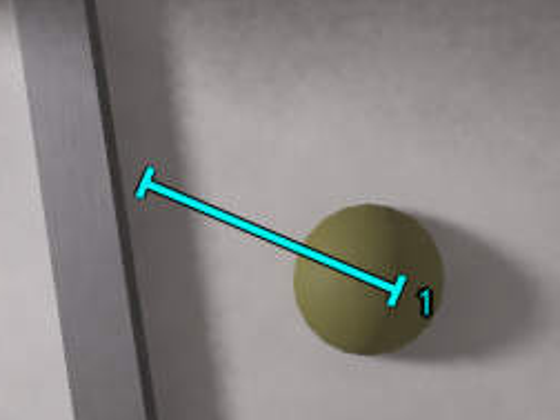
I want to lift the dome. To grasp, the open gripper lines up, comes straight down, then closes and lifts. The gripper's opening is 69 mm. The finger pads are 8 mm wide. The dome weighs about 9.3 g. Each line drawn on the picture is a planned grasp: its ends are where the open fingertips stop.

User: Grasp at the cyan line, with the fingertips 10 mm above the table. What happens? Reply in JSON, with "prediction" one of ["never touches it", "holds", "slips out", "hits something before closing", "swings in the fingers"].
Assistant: {"prediction": "hits something before closing"}
